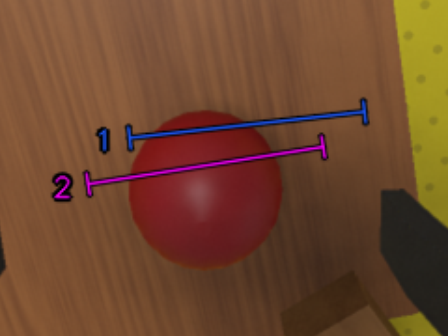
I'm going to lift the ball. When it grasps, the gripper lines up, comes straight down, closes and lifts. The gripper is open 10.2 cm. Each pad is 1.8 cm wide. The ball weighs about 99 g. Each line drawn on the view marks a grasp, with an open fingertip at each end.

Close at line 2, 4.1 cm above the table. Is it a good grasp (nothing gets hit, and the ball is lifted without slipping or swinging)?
Yes.
